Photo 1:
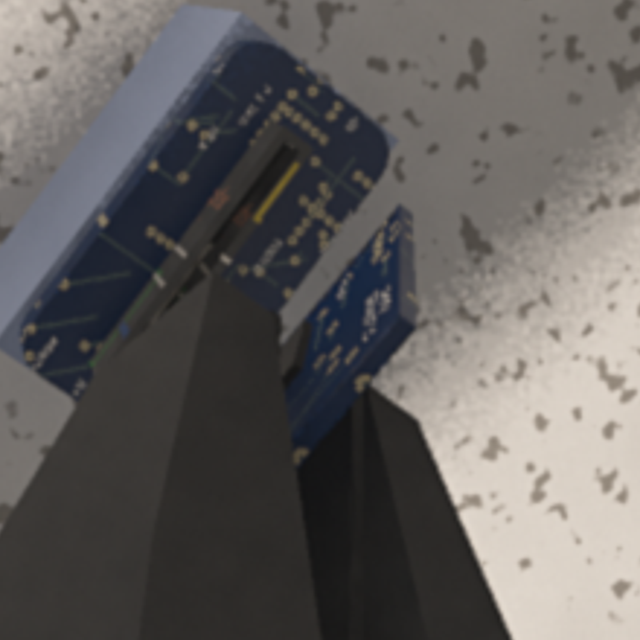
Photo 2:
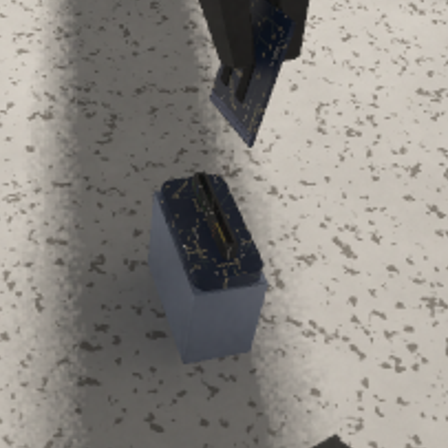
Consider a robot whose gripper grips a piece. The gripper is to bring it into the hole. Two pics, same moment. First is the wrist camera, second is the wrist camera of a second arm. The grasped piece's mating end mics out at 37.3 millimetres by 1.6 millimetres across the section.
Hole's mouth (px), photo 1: (204, 263)
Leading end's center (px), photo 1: (288, 348)
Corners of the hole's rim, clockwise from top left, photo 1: (285, 139), (300, 151), (124, 386), (108, 375)
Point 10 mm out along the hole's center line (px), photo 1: (220, 280)
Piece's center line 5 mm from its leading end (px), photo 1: (284, 363)
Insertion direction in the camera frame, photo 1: [-0.26, -0.20, 0.95]
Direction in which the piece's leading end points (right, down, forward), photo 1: [0.08, -0.22, 0.97]
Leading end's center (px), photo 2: (229, 122)
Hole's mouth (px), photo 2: (215, 207)
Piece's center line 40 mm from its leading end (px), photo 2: (266, 10)
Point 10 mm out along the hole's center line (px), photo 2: (218, 189)
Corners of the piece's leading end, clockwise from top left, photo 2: (208, 99), (212, 99), (252, 147), (248, 147)
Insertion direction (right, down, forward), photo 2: [-0.05, 0.66, 0.75]
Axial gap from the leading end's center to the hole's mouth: 42 mm
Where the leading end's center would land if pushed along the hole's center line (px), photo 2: (215, 207)
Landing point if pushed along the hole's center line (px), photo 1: (205, 263)
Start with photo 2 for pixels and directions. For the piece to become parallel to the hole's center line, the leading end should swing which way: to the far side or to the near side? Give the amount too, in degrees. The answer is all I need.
Far side, 18 degrees
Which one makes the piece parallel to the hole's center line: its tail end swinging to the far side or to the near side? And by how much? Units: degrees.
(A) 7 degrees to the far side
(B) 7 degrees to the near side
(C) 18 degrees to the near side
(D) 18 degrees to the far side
C
